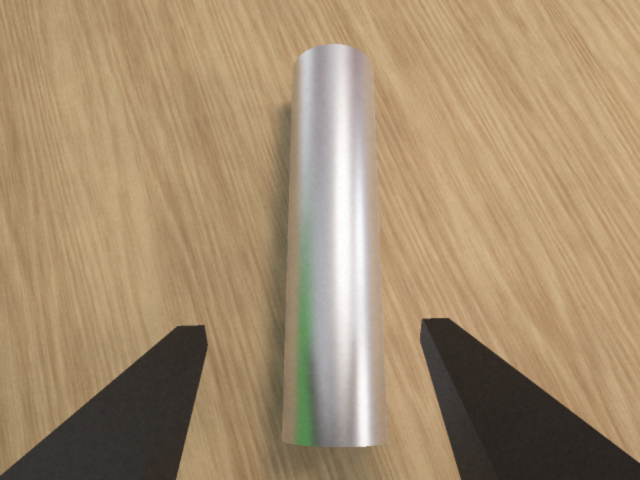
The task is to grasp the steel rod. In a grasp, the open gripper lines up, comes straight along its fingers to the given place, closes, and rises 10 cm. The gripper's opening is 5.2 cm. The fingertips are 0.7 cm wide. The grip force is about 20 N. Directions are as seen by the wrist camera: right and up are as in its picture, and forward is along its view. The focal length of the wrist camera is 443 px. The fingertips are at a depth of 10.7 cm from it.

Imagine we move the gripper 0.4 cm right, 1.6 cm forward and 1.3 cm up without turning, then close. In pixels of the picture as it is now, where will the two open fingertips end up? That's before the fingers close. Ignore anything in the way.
(237, 276) and (423, 271)

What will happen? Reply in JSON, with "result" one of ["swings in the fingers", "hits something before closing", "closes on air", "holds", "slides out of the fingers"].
{"result": "slides out of the fingers"}
